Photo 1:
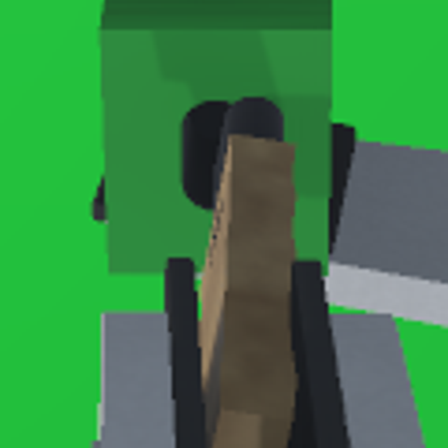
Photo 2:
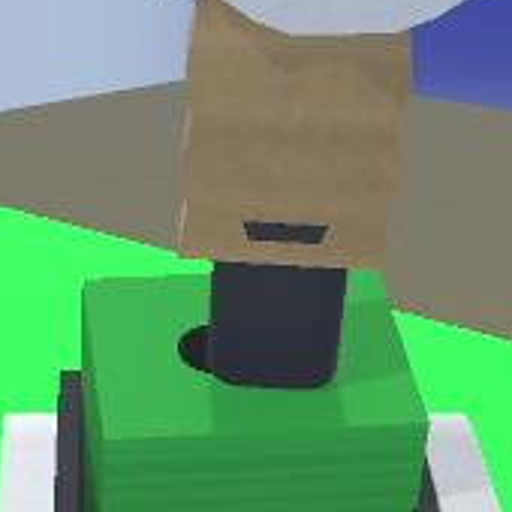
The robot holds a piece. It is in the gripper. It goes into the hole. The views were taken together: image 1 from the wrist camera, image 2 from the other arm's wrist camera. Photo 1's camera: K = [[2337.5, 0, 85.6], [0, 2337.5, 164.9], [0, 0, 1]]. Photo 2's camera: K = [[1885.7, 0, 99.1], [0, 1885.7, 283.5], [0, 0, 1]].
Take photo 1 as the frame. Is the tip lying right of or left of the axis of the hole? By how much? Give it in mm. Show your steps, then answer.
Tip at (249, 144), hole at (216, 156)
Gap along the axis ≈ 0.2 mm
Pushed straight in, it lands at (249, 143)
Its miss has a component of 32.2 px right
Scale that way ≈ 13.75 px/mm
Offset = 32.2 / 13.75 = 2.3 mm
=> Right, 2.3 mm

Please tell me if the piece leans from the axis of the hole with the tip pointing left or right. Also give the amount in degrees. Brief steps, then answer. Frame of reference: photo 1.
Tip at (249, 144)
30 mm back along its center line: (241, 388)
If it were straight, that would be at (241, 388)
The difference has a component of 0.0 px left
At about 16.27 px/mm, that's 0.0 / 16.27 = 0.0 mm
Its back end leans asin(0.0 / 30) = 0° that way
=> 0°

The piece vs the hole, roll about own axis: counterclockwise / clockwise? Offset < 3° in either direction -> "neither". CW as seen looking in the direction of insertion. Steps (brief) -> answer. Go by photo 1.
Across its tip, its midline runs from (221, 139) to (276, 148)
Matched to the hole, that would run from (221, 144) to (277, 144)
So it's rolled about 10° clockwise
=> Clockwise

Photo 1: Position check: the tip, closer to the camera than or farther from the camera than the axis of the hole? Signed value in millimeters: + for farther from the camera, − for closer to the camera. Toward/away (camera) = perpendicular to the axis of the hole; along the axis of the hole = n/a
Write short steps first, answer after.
Photo 1: tip at (249, 144), hole at (216, 156)
Photo 2: tip at (271, 368), hole at (248, 347)
Let g be the gap along the axis, d the offset away from photo 1's camera, and s the offset to the right in photo 1
s ≈ 2.3 mm
In photo 1 it looks -1.0 mm out along the axis: 0.51 g + 0.86 d - 0.01 s = -1.0
In photo 2 it looks -1.2 mm out along the axis: 0.77 g - 0.1 d - 0.63 s = -1.2
Solving: g = 0.2 mm, d = -1.2 mm
=> -1.2

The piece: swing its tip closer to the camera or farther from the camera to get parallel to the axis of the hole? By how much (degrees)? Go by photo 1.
0°

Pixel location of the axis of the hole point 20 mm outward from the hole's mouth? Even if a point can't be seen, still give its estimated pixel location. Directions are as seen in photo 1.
(208, 310)

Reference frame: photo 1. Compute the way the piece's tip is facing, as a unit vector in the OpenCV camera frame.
[0.08, -0.51, 0.86]

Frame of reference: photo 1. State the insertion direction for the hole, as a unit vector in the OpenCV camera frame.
[0.08, -0.51, 0.86]

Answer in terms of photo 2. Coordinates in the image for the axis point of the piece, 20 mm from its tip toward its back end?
(293, 109)

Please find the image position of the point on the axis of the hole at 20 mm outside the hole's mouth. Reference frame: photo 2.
(268, 90)

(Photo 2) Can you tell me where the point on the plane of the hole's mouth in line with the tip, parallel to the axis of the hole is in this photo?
(270, 369)
